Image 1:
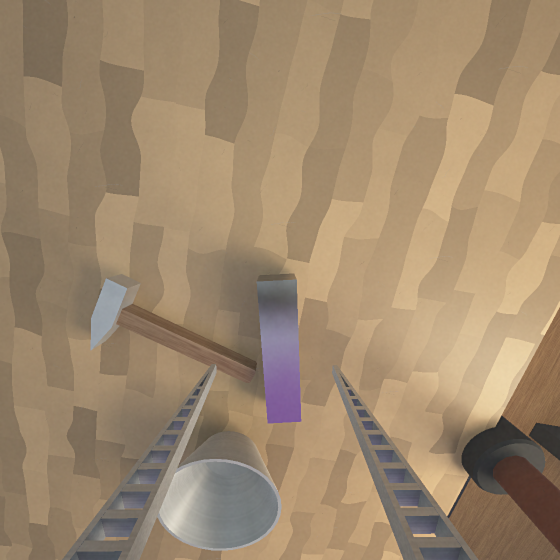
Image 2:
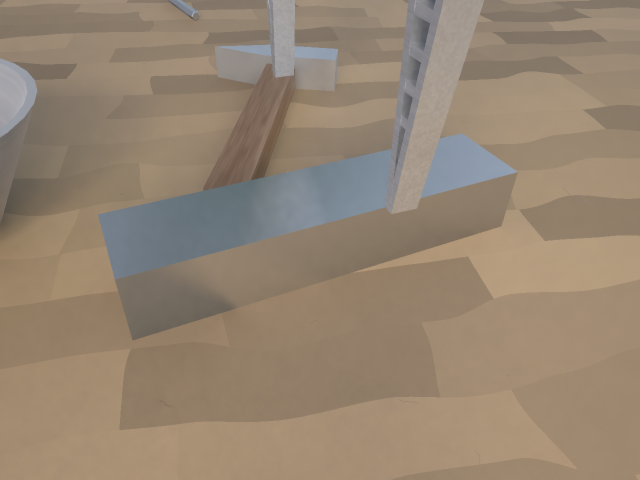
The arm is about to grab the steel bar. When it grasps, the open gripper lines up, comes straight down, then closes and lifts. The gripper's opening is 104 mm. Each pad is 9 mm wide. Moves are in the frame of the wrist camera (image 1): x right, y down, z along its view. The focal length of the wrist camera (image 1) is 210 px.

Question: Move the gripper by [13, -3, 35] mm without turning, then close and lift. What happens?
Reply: It's held firmly, and lifts cleanly.
